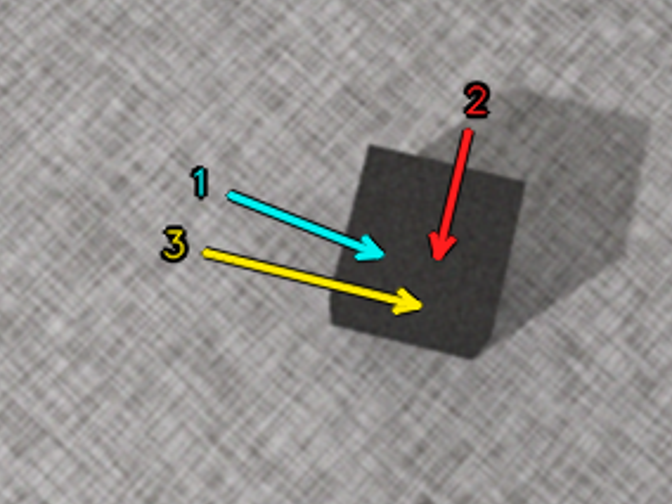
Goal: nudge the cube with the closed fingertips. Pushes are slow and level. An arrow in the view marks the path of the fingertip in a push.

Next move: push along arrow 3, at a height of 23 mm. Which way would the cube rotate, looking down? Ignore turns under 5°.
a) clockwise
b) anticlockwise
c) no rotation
b
